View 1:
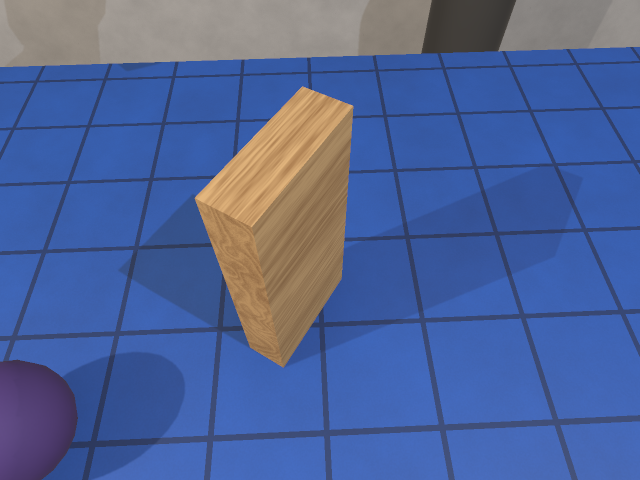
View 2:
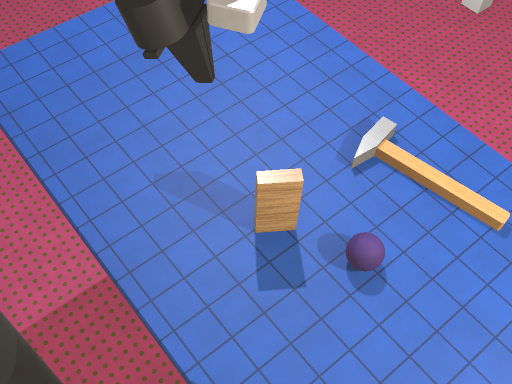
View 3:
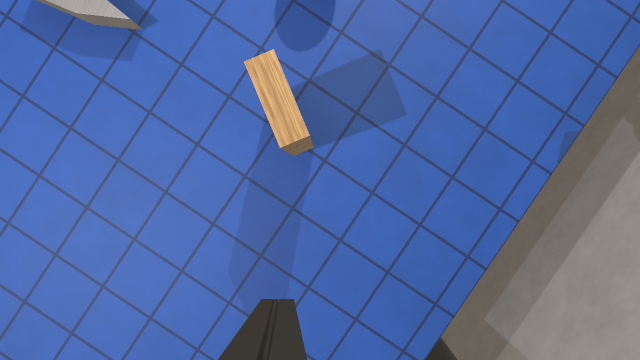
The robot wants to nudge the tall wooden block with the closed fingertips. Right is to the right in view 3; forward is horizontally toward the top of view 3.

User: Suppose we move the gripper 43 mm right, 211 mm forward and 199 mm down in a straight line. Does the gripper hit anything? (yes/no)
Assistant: no
